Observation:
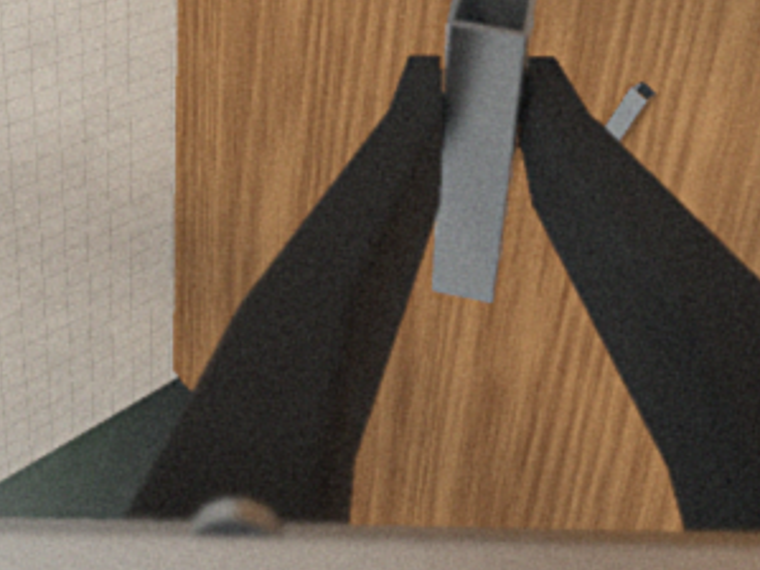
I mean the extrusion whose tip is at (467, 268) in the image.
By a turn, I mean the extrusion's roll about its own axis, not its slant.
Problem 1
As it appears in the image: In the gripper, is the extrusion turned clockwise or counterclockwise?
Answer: clockwise
